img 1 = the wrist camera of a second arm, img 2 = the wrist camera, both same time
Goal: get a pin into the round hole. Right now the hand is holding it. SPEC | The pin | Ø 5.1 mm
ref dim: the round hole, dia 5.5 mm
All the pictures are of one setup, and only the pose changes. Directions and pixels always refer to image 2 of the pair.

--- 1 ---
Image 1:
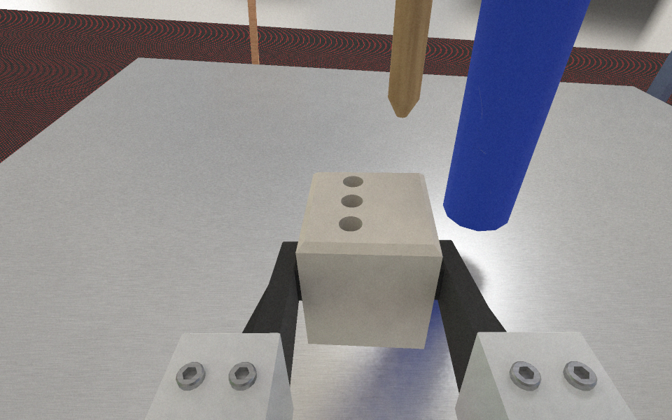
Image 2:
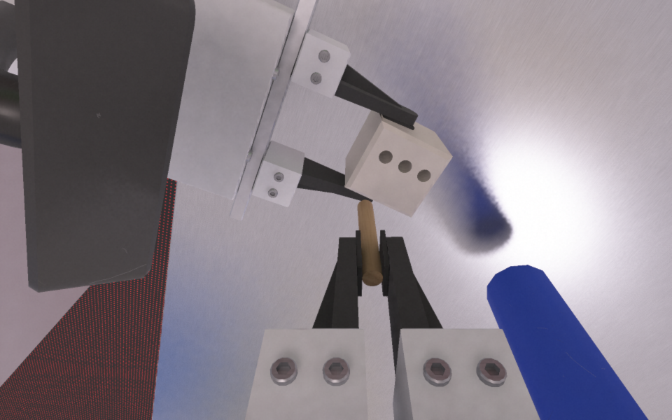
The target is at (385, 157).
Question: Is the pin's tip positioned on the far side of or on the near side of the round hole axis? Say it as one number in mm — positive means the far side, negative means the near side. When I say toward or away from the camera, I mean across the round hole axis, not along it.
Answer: 3.6
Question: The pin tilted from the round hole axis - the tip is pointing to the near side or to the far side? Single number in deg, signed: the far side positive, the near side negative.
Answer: -2.3
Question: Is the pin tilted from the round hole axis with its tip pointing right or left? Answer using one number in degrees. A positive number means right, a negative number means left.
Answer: -0.3
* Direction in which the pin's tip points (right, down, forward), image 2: [0.02, -0.51, 0.86]

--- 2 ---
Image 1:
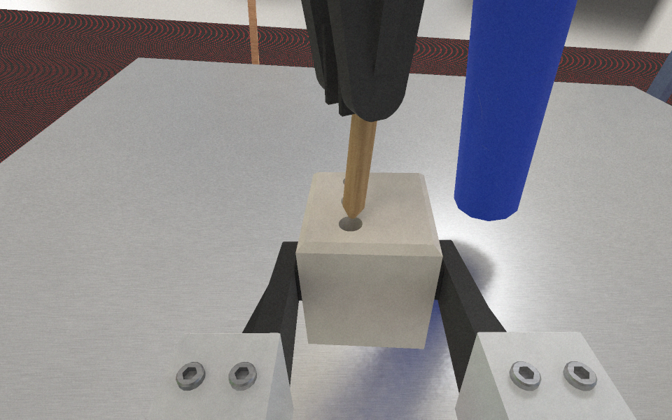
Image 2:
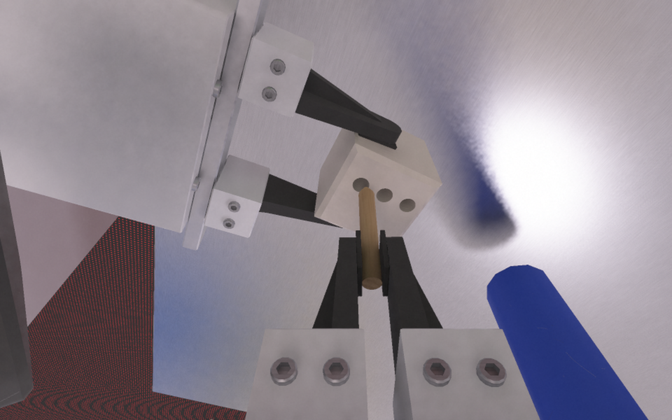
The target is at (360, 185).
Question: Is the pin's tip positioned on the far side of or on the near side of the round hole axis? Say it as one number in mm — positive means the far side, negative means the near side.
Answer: 1.4
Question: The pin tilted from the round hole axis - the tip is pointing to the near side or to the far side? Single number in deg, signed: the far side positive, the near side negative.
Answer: -6.8
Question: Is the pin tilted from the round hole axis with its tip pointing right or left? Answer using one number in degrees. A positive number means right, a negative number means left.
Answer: 0.5
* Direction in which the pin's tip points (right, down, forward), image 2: [0.02, -0.66, 0.75]

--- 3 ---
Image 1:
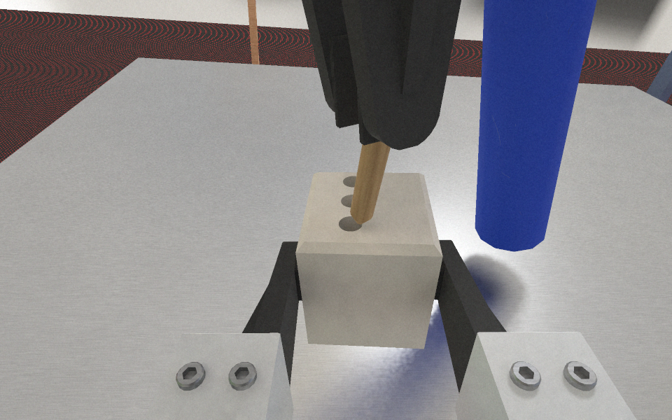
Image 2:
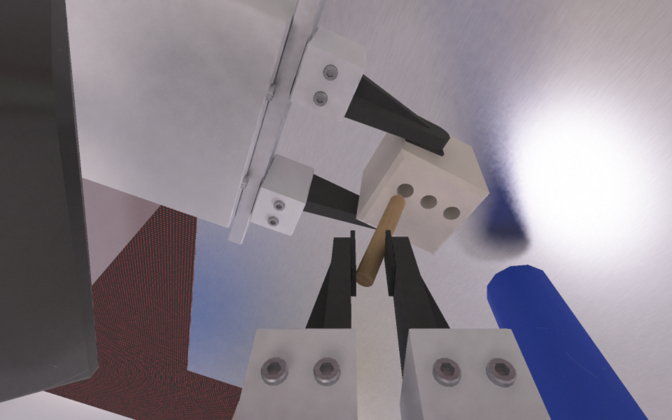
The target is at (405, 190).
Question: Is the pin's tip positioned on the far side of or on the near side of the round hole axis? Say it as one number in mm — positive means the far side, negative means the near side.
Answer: 1.4
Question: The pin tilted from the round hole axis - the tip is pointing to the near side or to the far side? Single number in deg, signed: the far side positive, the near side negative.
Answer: -0.1
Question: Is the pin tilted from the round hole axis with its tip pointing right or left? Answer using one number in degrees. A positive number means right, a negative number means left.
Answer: 14.1
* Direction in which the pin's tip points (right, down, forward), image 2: [0.37, -0.57, 0.74]

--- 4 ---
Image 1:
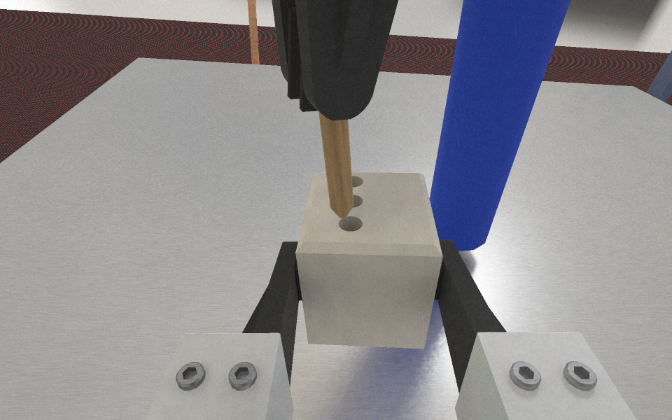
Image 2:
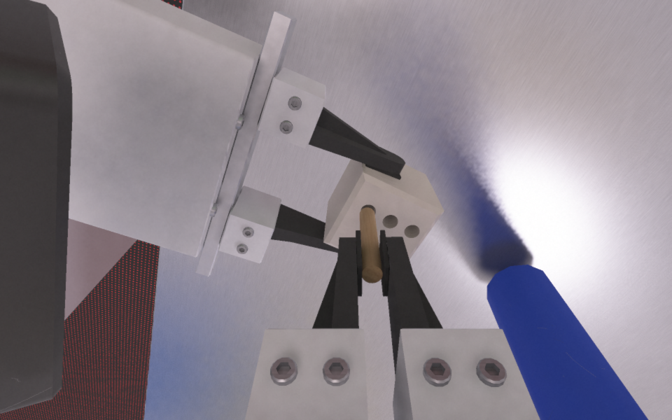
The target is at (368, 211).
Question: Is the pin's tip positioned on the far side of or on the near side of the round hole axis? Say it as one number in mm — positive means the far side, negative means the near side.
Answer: -2.2
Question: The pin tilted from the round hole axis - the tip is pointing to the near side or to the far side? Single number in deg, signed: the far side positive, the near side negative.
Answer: 3.5
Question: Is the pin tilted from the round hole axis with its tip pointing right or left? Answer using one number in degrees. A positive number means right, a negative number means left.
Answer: 0.3
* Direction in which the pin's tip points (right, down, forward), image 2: [0.04, -0.40, 0.91]

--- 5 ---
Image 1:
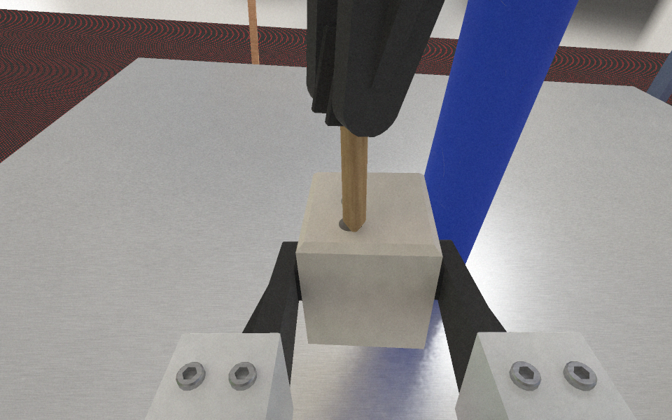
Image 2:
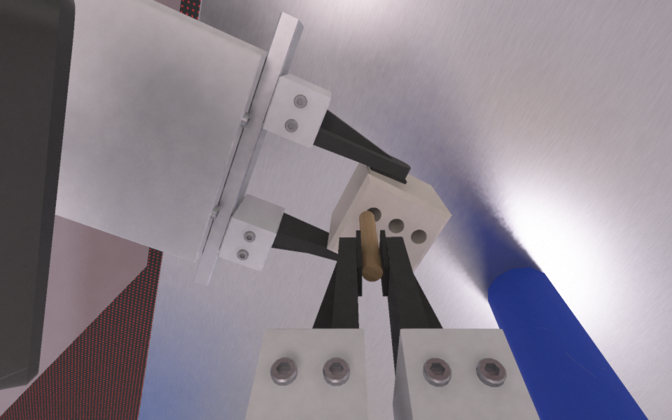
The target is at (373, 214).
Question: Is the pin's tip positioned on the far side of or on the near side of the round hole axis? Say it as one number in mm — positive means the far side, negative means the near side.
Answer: -0.5
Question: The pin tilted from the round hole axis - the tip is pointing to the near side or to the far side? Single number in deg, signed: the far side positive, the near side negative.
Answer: 0.0
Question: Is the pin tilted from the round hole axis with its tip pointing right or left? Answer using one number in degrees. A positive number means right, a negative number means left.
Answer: 0.0
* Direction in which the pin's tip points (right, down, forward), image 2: [0.04, -0.36, 0.93]
